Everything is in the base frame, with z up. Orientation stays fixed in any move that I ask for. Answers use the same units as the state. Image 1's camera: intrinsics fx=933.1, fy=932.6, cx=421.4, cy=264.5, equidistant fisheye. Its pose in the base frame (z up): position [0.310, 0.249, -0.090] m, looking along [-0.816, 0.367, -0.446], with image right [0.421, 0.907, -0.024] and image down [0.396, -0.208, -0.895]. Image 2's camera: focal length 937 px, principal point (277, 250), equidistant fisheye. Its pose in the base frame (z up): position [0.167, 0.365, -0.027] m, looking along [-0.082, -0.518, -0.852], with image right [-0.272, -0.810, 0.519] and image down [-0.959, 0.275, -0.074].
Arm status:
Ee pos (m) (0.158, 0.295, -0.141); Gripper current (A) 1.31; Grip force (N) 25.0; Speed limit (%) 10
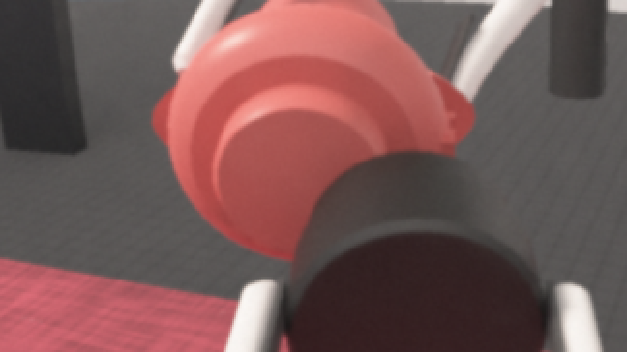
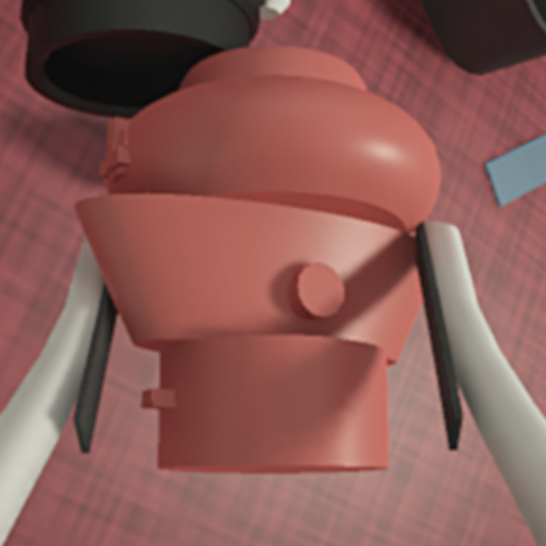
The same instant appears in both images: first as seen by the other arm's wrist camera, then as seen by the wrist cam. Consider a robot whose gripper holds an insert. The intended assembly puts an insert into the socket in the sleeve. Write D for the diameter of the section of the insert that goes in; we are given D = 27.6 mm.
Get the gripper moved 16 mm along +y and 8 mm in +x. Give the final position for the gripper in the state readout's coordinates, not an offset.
(0.166, 0.311, -0.141)
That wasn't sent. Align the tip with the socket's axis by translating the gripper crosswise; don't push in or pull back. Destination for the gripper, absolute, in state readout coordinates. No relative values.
(0.163, 0.311, -0.152)
